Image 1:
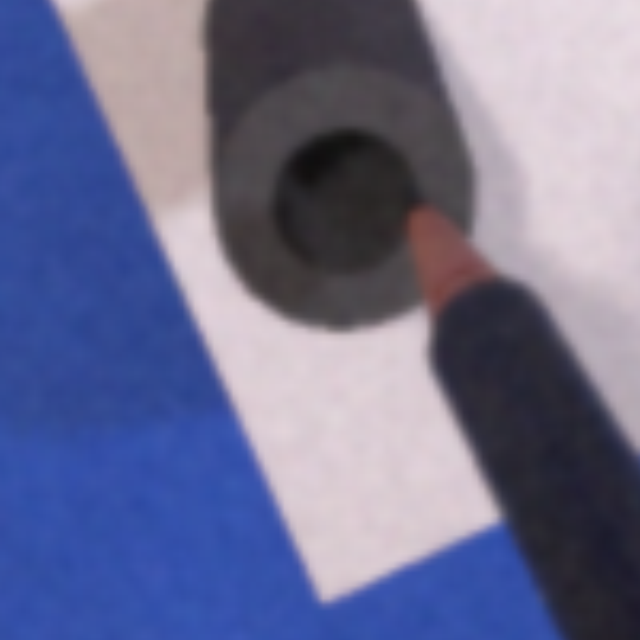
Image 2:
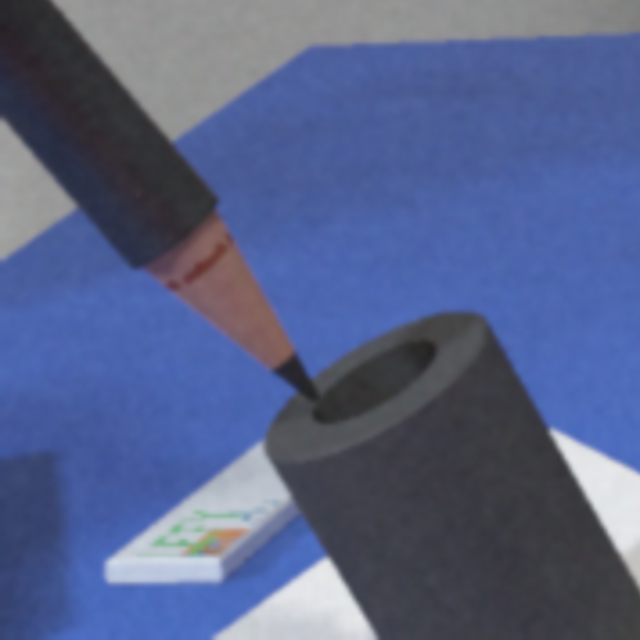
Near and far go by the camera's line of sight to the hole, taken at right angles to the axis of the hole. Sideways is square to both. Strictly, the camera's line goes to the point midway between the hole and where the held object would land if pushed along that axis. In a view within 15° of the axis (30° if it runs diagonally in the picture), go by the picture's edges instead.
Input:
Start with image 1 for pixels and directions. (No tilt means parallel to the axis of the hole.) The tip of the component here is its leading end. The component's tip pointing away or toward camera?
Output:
toward
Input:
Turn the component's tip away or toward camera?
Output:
away
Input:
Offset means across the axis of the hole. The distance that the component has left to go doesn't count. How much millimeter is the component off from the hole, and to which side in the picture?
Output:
6 mm to the right
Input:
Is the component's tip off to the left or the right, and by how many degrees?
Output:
The left, 9°
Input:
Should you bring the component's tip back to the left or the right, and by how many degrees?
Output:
The right, 9°
